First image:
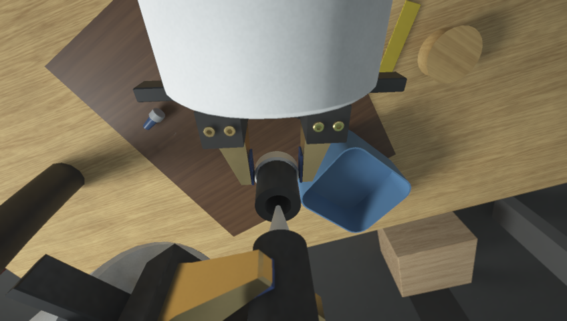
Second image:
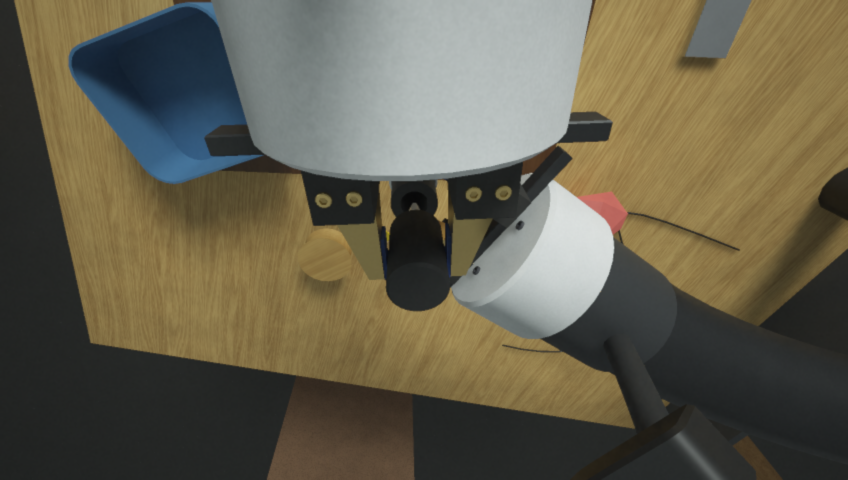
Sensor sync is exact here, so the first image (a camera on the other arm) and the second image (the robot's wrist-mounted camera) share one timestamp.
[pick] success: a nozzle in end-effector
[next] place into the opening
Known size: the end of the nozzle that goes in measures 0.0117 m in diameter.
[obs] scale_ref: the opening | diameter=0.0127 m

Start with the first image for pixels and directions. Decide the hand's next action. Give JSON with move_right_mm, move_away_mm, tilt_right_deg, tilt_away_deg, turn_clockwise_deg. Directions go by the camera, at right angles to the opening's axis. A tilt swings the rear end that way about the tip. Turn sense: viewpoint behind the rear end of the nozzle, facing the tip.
{"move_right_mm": 0.0, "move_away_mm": 0.0, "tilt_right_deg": 0, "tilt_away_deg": 0, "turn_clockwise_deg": 0}
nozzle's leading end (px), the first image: (278, 207)
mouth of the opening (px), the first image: (278, 205)
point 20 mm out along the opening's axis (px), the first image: (279, 239)
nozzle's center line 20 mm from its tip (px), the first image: (279, 241)
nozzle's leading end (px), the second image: (414, 205)
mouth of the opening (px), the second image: (414, 204)
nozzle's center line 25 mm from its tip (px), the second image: (415, 234)
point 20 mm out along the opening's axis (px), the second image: (415, 226)
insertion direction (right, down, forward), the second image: [-0.04, -0.55, 0.83]
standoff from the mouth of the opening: 1 mm
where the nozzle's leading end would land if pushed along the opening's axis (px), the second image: (414, 204)
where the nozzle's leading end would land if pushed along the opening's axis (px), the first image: (278, 205)
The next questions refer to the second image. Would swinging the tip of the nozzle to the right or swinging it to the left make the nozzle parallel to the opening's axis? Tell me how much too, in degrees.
0°
